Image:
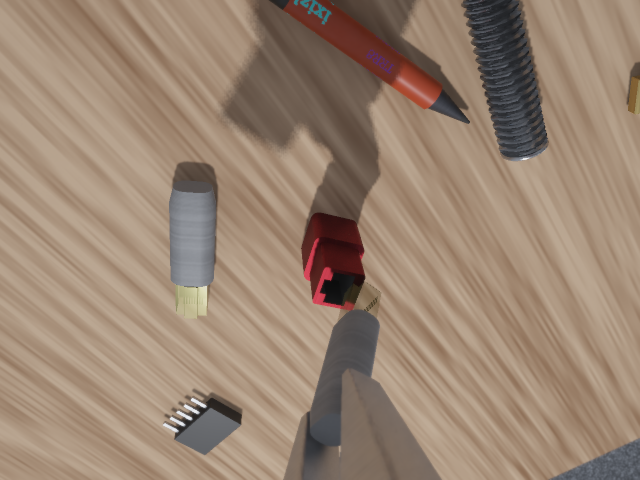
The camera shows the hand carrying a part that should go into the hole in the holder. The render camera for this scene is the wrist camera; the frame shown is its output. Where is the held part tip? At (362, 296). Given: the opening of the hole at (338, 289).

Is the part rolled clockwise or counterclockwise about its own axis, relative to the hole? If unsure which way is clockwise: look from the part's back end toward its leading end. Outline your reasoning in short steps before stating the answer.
Across its leading end, its midline runs from (352, 289) to (373, 303)
Matched to the hole, that would run from (350, 292) to (375, 301)
So it's rolled about 17° clockwise
Answer: Clockwise
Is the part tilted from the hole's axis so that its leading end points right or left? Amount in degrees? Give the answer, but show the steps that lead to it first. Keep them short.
Leading end at (362, 296)
50 mm back along its center line: (335, 420)
If it were straight, that would be at (392, 416)
The difference has a component of 57.0 px left
At about 3.99 px/mm, that's 57.0 / 3.99 = 14.3 mm
Its back end leans asin(14.3 / 50) = 17° that way, so its leading end points right
Answer: Right, 17 degrees
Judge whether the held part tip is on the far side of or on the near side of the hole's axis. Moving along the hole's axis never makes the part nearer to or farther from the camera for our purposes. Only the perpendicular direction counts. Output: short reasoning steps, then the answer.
Leading end at (362, 296), hole at (338, 289)
Gap along the axis ≈ 1.9 mm
Pushed straight in, it lands at (362, 293)
Its miss has a component of 8.6 px to the far side
Scale that way ≈ 2.45 px/mm
Offset = 8.6 / 2.45 = 3.5 mm
Answer: Far side
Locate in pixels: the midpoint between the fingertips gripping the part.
(339, 398)
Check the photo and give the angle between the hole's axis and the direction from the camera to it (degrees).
36 degrees
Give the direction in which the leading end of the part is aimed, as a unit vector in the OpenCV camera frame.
[0.20, -0.54, 0.82]
